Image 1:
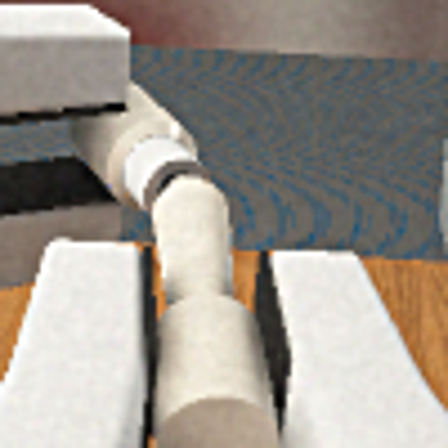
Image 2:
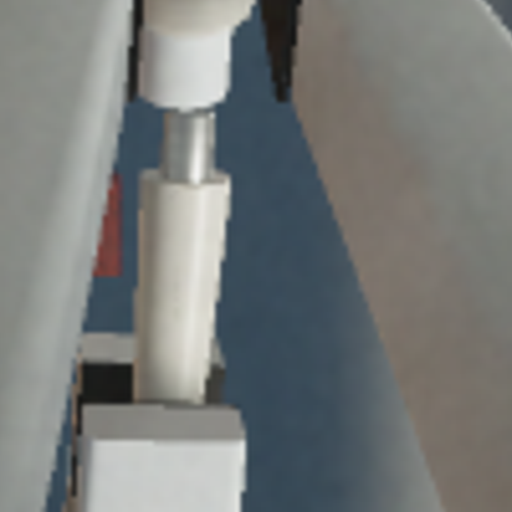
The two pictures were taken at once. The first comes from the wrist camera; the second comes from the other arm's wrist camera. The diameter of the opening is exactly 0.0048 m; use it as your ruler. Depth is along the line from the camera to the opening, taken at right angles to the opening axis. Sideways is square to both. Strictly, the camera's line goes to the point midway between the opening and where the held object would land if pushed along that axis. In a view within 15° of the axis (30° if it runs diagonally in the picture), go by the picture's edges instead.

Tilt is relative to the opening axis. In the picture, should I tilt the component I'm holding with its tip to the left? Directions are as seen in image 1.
Yes
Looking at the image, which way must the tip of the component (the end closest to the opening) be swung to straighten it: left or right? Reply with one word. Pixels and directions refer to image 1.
left
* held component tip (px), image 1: (187, 191)
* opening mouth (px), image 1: (177, 192)
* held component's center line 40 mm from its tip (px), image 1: (210, 385)
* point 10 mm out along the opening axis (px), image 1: (212, 229)
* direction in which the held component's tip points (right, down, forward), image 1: [0.10, -0.30, 0.95]
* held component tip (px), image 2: (190, 111)
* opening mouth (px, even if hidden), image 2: (180, 87)
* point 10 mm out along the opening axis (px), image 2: (171, 186)
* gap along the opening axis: 2.5 mm
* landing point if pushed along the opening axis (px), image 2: (192, 86)
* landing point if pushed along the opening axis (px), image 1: (179, 183)
